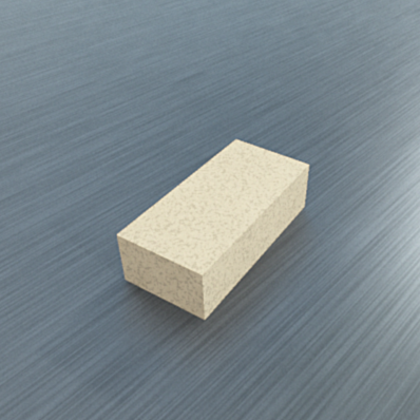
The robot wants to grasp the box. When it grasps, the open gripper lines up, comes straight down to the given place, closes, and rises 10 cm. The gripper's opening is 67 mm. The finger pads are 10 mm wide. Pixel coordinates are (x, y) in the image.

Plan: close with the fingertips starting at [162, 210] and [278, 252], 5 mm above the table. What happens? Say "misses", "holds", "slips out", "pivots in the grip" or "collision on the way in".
holds
